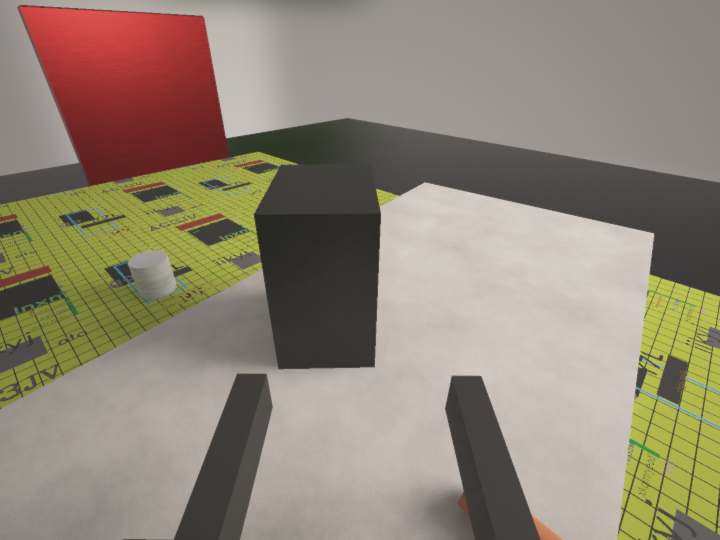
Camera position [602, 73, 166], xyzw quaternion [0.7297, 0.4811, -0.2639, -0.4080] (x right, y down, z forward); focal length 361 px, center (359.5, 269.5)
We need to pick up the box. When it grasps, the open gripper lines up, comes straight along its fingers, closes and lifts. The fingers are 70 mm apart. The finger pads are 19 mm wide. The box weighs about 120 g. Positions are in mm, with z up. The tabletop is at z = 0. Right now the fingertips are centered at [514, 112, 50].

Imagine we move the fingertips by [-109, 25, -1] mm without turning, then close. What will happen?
It's held firmly, and lifts cleanly.

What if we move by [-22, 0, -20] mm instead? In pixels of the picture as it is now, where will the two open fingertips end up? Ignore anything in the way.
[266, 383] and [414, 385]

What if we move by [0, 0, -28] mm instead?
[278, 432] and [439, 434]

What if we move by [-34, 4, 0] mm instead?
[263, 333] and [412, 334]

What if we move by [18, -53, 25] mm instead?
[76, 439] and [336, 442]

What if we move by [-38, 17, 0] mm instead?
[289, 321] and [431, 322]

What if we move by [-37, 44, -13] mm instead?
[342, 328] and [473, 329]

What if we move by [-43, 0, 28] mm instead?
[243, 276] and [400, 278]
